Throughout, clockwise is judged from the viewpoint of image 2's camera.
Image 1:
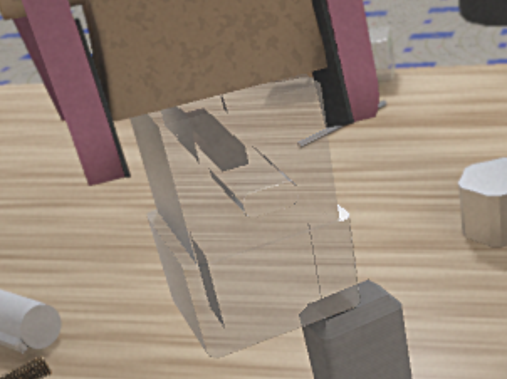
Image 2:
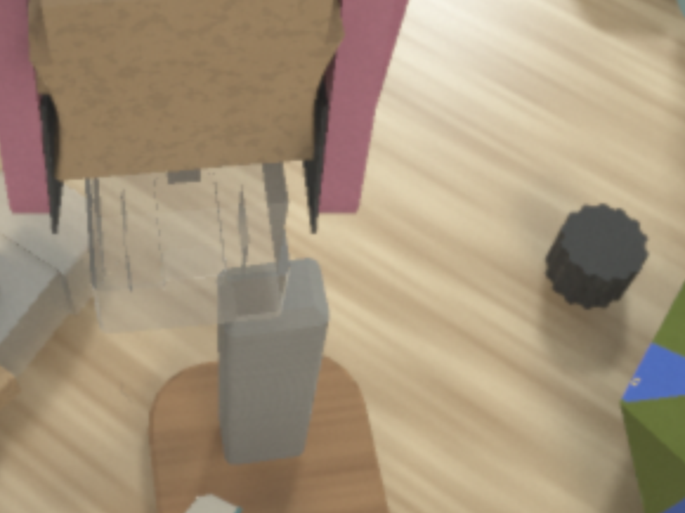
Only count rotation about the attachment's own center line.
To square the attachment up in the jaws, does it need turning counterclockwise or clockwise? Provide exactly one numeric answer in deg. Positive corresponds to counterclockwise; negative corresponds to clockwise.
-5

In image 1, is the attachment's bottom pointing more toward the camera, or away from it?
Away

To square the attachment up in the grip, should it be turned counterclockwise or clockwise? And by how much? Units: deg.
Clockwise, 5°
